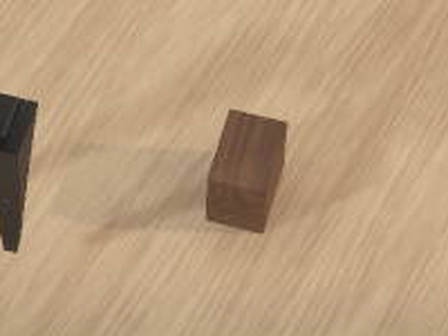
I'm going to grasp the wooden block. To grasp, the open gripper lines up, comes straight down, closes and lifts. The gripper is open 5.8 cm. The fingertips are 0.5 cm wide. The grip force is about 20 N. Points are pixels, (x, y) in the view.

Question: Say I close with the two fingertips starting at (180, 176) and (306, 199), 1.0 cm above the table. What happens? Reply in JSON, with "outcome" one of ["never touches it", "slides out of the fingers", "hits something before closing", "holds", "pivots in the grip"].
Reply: {"outcome": "holds"}
